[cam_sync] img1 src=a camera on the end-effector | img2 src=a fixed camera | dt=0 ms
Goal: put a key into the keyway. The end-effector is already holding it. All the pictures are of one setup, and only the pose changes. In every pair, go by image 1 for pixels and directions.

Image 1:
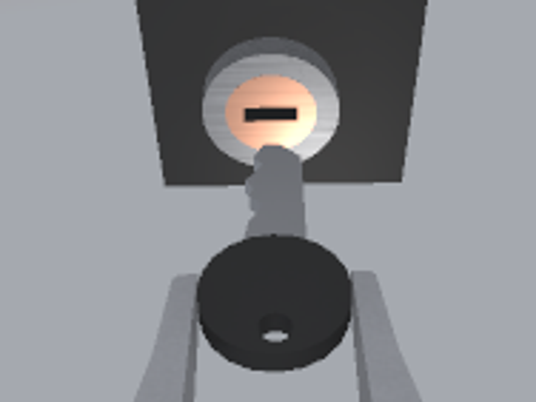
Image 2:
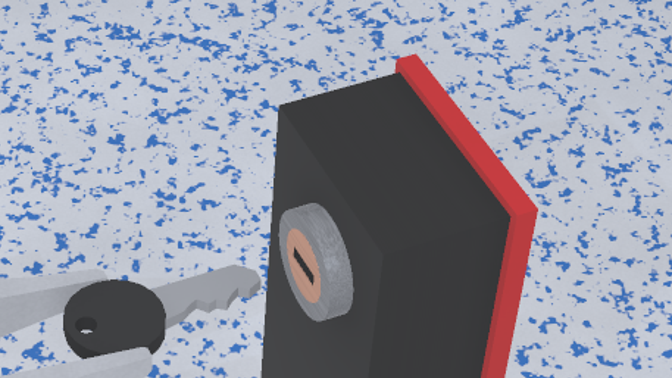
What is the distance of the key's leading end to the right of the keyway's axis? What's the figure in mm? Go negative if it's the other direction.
0

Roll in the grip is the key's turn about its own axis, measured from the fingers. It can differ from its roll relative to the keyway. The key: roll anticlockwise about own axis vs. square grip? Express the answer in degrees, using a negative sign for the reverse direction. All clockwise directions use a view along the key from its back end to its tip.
0

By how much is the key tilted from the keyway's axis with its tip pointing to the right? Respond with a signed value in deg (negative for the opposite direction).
0

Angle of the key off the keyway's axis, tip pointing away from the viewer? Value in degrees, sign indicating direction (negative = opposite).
0

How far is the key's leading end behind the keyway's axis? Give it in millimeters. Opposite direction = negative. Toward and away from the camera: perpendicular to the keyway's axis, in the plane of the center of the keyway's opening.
0

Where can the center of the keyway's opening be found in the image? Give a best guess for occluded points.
(271, 114)

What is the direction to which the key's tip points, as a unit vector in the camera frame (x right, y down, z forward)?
[-0.03, -0.68, 0.73]

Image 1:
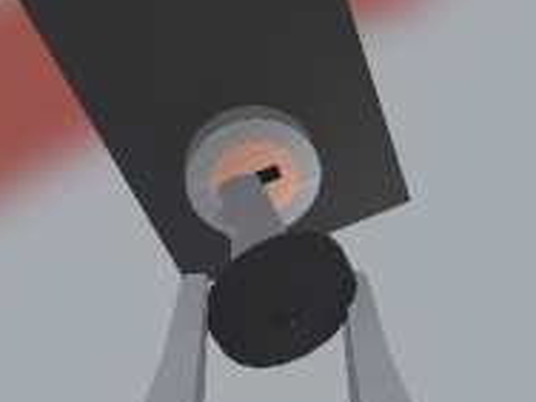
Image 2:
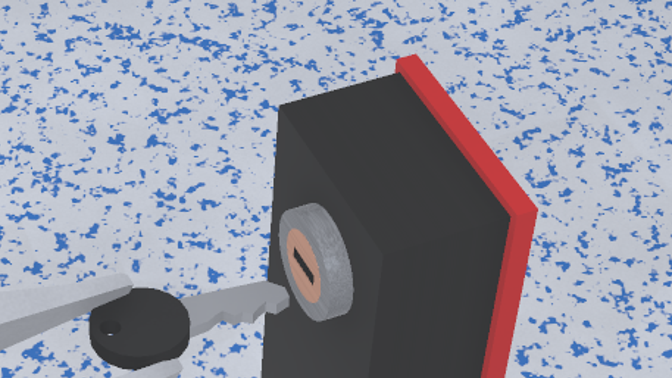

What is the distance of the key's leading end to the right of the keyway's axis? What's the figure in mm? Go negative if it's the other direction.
-4

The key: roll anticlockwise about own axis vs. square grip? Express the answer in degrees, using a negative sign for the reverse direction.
24

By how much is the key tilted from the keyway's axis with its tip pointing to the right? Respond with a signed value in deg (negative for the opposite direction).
-6

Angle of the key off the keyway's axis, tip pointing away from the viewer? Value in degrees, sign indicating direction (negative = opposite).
1

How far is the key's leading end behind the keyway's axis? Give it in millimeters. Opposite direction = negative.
-3

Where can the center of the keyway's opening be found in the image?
(254, 180)

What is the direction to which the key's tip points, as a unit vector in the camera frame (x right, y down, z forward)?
[-0.27, -0.50, 0.83]
